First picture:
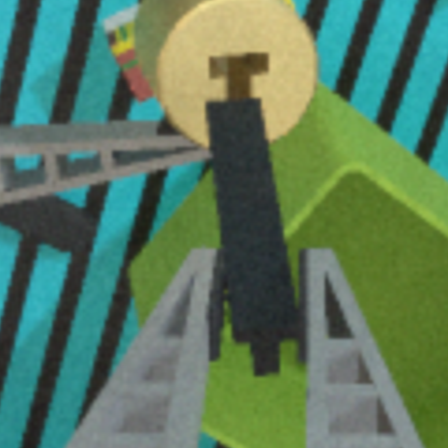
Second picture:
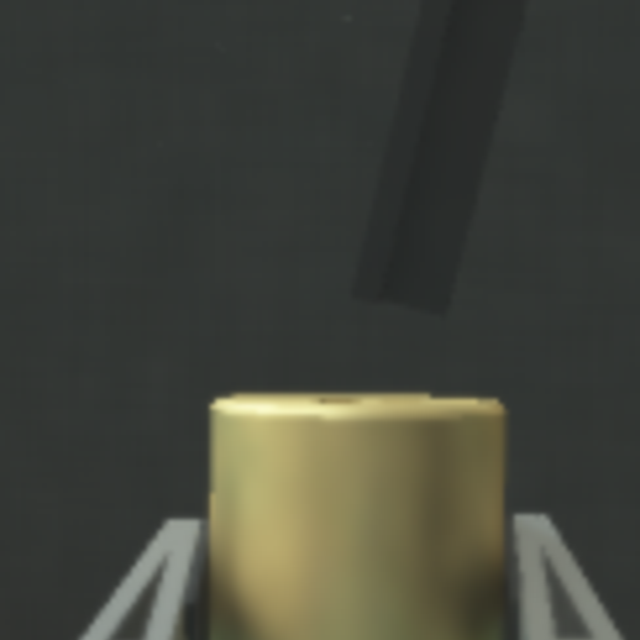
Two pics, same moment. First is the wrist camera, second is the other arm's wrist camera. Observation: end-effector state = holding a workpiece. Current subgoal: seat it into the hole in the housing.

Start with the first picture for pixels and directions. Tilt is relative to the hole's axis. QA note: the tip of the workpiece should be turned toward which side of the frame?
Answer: Left

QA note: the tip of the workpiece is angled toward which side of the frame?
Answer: Right

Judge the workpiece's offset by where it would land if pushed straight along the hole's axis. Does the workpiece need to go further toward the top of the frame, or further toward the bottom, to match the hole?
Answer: Further toward the top

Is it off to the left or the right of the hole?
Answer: left

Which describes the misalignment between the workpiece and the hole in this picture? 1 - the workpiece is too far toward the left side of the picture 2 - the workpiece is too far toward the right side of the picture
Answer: 1

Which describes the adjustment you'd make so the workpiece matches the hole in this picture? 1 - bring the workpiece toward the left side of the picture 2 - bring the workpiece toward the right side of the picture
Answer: 2

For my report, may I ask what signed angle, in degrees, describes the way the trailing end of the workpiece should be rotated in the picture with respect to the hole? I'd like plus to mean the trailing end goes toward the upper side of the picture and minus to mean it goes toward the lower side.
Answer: +14°
